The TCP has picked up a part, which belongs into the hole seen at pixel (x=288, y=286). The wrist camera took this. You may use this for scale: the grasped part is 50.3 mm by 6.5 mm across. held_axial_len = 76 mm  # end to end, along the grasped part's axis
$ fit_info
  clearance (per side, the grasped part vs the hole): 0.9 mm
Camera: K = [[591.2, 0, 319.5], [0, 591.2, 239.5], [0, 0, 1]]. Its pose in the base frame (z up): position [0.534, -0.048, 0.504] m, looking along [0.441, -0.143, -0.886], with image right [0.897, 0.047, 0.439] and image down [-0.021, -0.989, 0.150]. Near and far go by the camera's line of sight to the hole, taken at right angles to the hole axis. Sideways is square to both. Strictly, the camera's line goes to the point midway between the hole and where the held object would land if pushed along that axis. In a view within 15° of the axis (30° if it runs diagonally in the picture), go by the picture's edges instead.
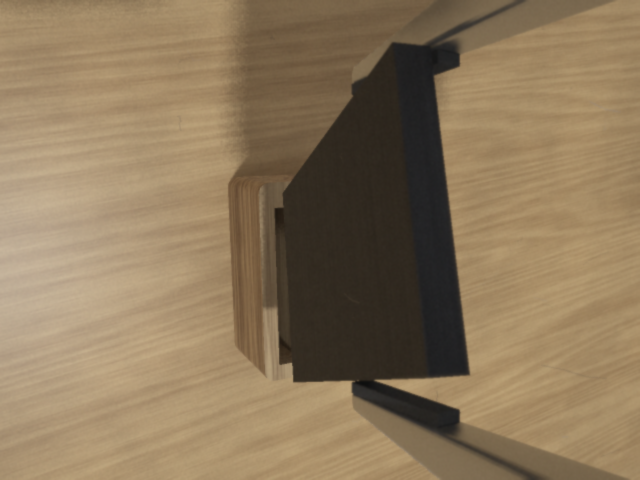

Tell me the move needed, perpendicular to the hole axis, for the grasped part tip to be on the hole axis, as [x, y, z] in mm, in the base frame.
[11.2, -8.7, 0.0]

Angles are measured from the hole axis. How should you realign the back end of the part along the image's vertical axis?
Tilt it down

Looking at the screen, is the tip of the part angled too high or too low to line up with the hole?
Too low
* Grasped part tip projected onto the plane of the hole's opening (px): (256, 261)
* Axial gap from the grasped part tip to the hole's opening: 32.6 mm
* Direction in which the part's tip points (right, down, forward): [-0.28, 0.23, 0.93]

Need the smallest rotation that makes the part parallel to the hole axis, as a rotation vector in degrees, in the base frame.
[22, 9, 0]

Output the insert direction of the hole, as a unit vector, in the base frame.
[0.00, 0.00, -1.00]

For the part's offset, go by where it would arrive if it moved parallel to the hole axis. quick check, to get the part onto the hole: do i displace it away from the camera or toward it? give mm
away from the camera, 14.0 mm
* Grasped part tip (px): (299, 284)

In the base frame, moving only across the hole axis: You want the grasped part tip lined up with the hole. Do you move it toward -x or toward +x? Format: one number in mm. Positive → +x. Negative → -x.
+11.2
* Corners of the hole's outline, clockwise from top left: (274, 207), (298, 206), (301, 360), (279, 365)

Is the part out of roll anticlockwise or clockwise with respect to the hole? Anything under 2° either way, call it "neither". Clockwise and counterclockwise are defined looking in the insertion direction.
Clockwise

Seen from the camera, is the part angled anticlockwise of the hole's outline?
No
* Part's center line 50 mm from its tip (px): (366, 240)

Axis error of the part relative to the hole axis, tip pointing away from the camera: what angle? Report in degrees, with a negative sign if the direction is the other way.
+19
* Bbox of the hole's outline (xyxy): [274, 206, 301, 365]
